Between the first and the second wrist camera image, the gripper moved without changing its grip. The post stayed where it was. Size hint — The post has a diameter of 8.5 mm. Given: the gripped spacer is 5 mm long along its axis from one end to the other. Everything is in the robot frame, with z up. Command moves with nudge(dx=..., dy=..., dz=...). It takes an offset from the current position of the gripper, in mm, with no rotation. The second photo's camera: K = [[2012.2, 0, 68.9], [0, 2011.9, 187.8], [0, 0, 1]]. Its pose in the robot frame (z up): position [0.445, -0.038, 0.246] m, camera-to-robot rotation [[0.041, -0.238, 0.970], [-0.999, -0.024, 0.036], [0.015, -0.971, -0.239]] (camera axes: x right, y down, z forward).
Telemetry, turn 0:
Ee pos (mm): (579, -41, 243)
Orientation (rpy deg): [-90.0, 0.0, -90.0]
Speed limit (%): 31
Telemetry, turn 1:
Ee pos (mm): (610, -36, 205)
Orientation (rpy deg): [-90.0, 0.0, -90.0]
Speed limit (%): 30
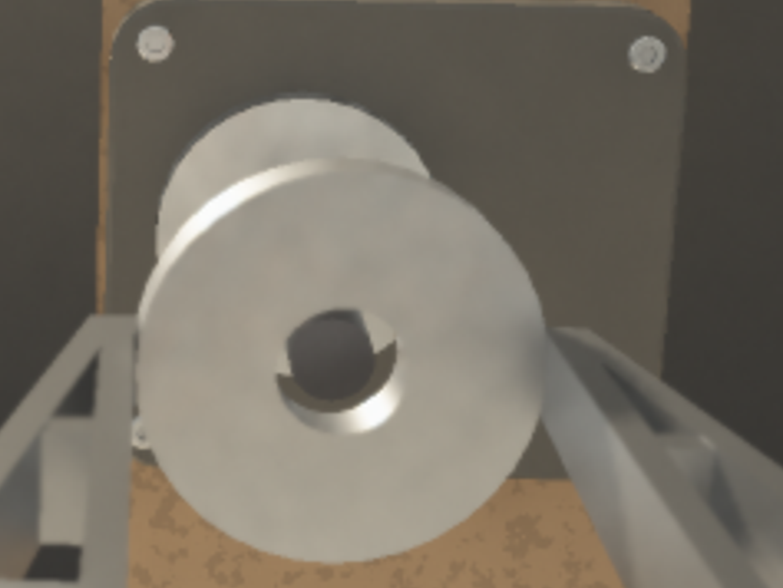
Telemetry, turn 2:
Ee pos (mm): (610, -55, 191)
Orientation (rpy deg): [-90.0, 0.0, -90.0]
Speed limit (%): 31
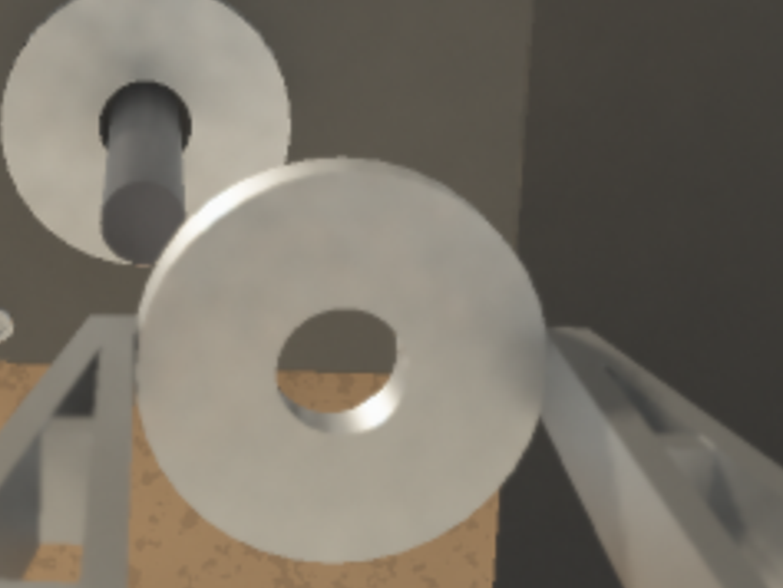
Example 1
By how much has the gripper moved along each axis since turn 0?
(31, -14, -52)
